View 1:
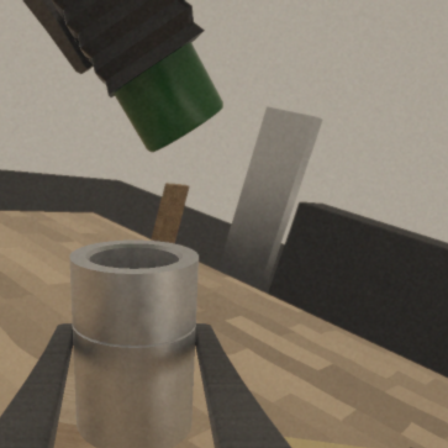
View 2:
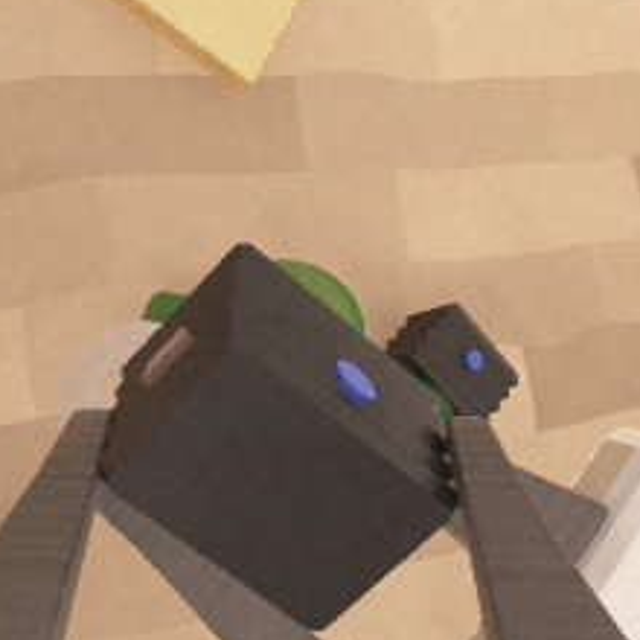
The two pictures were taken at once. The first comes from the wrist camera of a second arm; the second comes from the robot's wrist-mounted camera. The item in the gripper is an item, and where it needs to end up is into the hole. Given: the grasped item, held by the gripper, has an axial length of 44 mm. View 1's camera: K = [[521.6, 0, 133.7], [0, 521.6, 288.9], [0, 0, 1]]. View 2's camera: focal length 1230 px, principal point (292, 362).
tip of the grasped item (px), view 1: (186, 129)
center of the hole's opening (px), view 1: (134, 255)
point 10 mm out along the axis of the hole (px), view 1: (134, 218)
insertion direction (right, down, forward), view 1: [0.00, 0.95, 0.32]
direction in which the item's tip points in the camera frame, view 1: [0.53, 0.80, 0.29]
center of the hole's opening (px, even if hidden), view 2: (211, 426)
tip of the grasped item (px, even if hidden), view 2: (283, 330)
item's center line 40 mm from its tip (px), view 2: (280, 479)
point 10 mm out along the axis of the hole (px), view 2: (229, 431)
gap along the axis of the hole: 32.3 mm
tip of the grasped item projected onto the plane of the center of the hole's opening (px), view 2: (219, 328)
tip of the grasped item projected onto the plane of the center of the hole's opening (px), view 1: (182, 246)
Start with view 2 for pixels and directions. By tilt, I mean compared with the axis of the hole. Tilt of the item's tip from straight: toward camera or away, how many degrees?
Away, 15°
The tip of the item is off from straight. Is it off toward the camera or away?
away
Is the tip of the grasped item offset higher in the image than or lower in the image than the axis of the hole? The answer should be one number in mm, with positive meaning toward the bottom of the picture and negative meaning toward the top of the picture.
-16.8
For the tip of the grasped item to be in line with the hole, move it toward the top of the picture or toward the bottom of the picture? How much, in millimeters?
down, 16.8 mm
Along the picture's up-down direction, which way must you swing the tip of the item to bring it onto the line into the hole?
Downward
